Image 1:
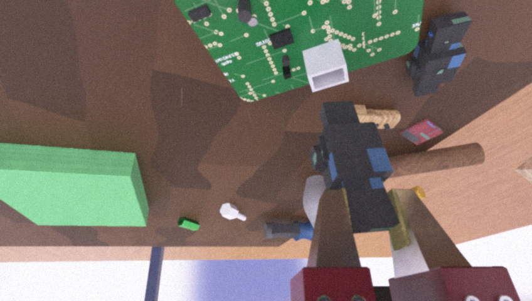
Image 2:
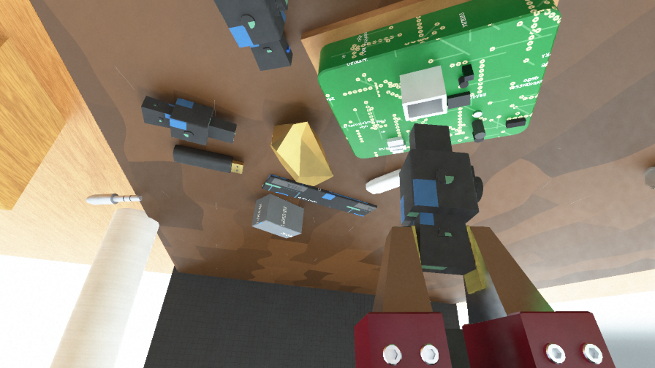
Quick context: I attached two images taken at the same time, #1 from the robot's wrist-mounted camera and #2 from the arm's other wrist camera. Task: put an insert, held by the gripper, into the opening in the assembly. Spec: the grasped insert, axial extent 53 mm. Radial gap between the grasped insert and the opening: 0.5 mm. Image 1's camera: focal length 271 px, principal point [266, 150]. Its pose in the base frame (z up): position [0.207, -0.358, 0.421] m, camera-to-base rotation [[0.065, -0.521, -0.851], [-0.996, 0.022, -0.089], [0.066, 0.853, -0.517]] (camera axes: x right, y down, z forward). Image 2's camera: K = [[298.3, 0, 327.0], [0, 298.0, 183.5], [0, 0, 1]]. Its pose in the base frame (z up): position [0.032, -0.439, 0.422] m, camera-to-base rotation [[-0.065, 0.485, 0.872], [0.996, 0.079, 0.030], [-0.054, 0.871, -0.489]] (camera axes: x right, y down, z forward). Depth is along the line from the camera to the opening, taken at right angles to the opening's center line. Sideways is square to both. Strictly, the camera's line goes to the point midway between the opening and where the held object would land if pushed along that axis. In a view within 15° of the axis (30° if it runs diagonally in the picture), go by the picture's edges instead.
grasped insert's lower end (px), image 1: [335, 106]
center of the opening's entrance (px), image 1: [328, 78]
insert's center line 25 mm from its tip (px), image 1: [350, 156]
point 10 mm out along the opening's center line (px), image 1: [332, 95]
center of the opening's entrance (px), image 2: [424, 108]
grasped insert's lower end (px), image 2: [428, 130]
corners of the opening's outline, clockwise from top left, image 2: [406, 105], [442, 97], [443, 111], [408, 118]
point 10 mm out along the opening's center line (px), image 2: [427, 127]
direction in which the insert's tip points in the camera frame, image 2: [0.08, -0.87, 0.48]
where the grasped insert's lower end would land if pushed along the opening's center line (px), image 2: [424, 103]
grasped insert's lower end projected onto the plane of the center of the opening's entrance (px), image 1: [329, 83]
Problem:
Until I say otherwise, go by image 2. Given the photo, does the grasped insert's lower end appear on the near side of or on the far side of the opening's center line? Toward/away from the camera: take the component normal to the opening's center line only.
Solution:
near side
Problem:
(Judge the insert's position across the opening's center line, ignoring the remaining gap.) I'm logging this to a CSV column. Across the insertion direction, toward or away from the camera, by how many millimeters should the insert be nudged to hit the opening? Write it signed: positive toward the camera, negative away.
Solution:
-3.0
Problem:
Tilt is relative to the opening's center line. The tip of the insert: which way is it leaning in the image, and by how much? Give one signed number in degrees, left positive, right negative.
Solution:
-1.6°
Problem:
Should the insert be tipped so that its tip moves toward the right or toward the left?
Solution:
Its tip should move toward the left.
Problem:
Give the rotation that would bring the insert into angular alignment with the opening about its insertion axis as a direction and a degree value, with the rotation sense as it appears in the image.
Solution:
anticlockwise 21.9 deg
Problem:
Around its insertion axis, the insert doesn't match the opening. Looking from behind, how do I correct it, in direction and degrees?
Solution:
Counter-clockwise by 21.9°
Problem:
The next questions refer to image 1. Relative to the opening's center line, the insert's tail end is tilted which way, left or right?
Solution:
right
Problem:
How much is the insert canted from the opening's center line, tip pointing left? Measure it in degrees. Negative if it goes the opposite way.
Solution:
1.6
